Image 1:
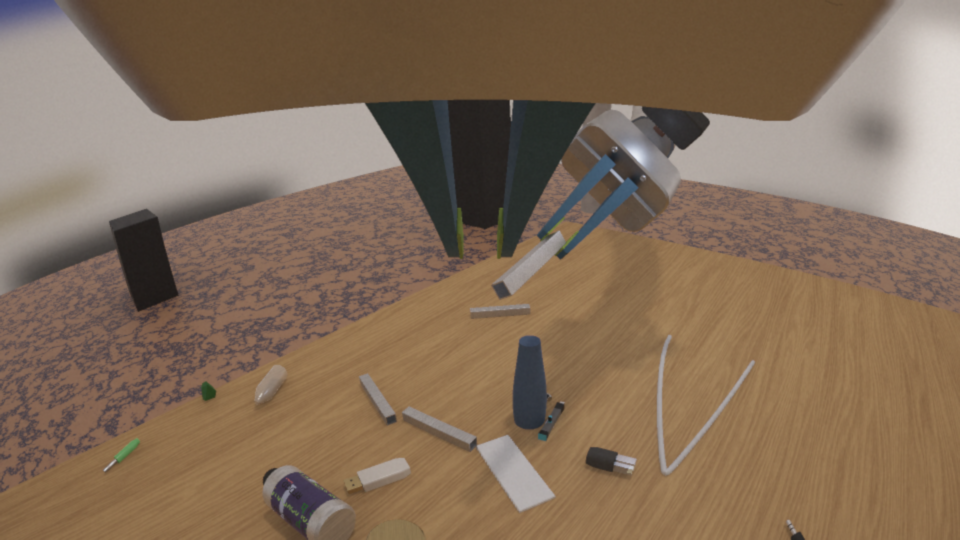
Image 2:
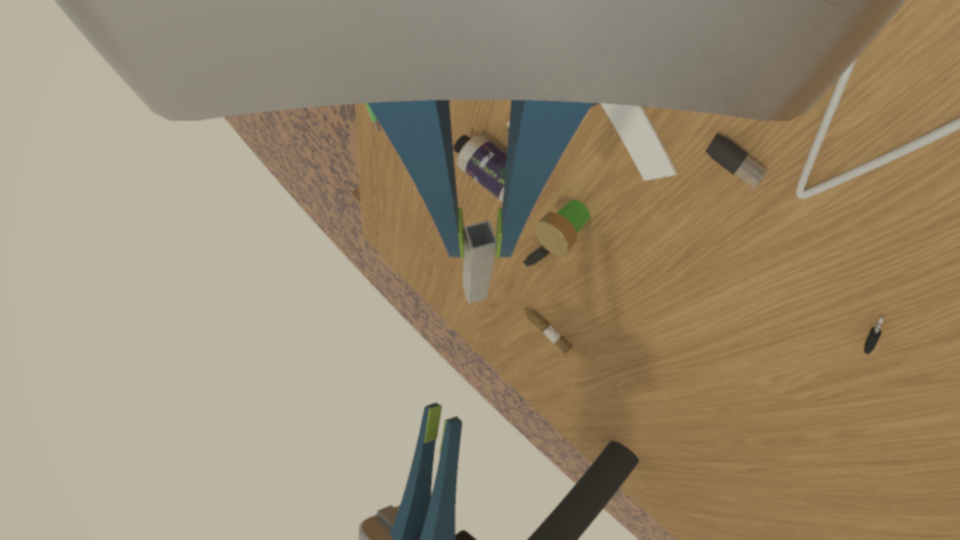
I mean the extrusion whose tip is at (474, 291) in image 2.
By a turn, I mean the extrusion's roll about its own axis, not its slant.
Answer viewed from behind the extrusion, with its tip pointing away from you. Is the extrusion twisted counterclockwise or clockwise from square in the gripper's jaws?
counterclockwise
